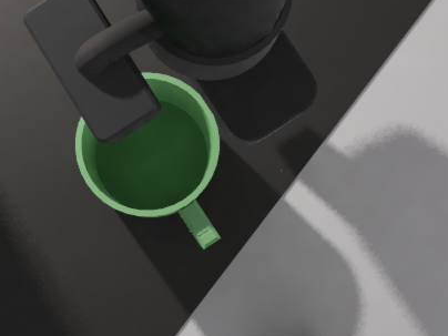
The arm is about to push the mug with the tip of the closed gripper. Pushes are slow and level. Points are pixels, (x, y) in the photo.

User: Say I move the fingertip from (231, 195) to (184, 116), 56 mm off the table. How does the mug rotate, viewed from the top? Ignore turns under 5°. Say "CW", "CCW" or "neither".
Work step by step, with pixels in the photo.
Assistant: In the photo, it goes mostly up.
The center of mass is at (154, 159).
The push's line passes right of the center of mass.
Pushing up, right of the center of mass, turns it counterclockwise.
Answer: CCW
